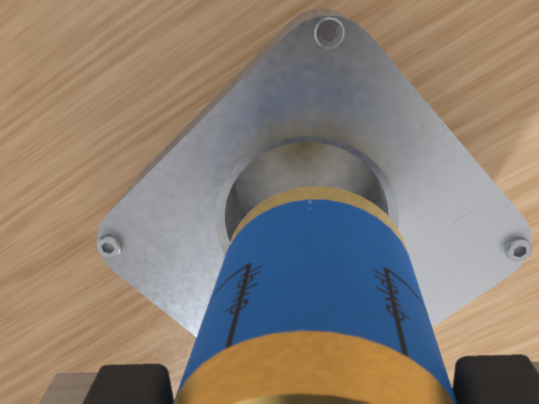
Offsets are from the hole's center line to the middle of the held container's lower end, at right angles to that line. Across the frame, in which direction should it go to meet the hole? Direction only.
left
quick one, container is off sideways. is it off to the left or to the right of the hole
to the right
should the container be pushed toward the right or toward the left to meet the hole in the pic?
toward the left
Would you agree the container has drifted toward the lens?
No
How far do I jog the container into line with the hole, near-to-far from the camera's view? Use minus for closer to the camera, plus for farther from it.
-1.5 mm
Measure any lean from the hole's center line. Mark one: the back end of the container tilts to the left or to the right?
left
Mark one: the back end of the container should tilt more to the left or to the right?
right
